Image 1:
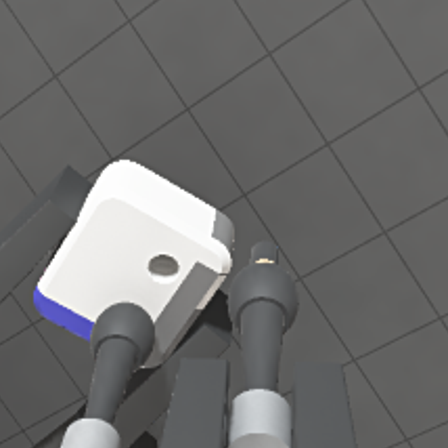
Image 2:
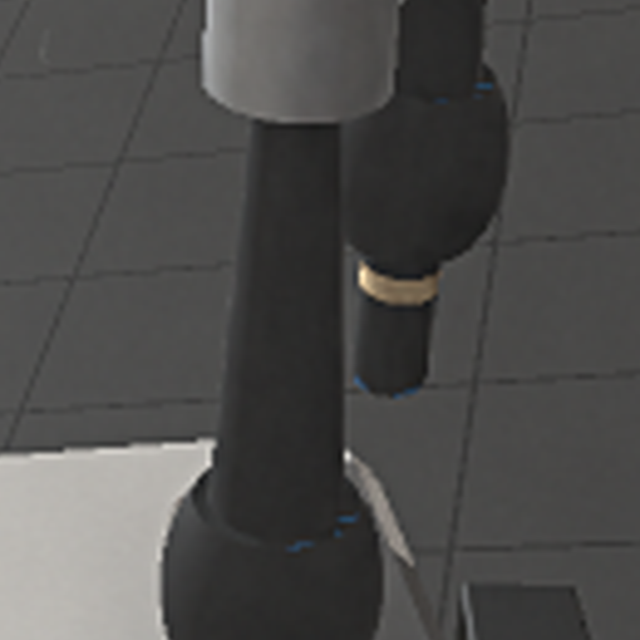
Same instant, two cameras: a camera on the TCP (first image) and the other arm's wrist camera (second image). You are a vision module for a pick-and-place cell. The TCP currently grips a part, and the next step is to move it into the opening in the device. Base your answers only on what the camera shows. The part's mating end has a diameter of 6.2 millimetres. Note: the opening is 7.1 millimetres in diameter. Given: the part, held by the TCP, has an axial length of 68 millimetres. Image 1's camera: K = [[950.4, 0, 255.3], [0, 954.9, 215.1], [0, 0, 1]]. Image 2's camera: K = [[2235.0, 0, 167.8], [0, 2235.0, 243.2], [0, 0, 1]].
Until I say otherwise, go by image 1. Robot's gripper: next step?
Shift the part 22.3 mm to the left and 8.8 mm further from the camera. Then guide it straight in.
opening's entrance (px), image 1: [163, 268]
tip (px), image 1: [264, 251]
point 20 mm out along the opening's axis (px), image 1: [151, 315]
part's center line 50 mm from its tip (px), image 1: [260, 388]
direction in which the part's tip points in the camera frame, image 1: [0.02, -0.46, 0.89]
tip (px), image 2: [388, 379]
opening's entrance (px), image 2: [220, 517]
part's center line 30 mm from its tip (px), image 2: [426, 44]
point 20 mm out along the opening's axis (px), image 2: [230, 284]
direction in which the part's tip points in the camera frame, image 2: [-0.05, 0.87, 0.49]
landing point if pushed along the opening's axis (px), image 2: [387, 381]
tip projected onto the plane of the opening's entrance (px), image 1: [264, 251]
